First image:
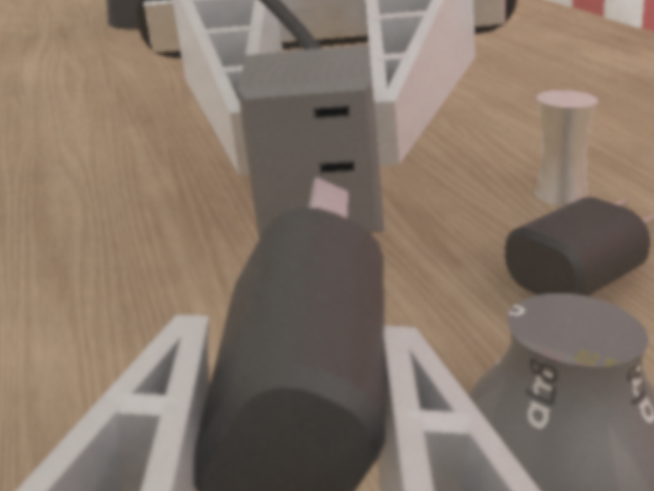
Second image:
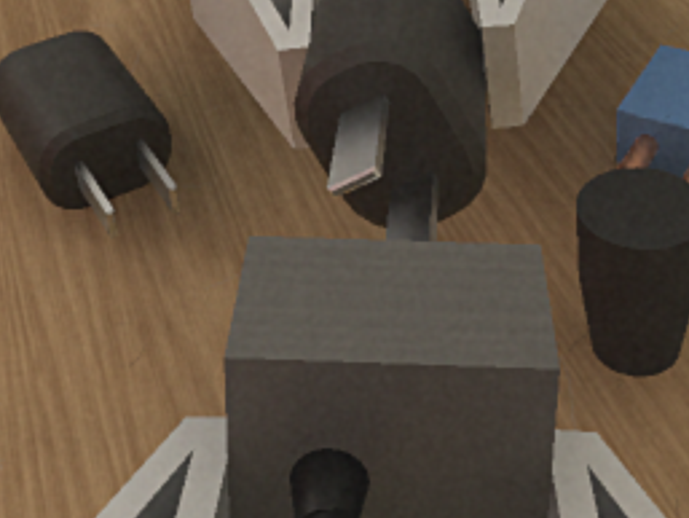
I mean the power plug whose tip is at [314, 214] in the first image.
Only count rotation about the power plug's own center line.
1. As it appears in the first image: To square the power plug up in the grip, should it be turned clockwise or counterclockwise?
Counterclockwise
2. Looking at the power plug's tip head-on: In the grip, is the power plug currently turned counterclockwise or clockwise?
Counterclockwise
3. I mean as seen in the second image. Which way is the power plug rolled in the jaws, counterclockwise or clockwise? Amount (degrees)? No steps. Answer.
Counterclockwise, 22.9 degrees
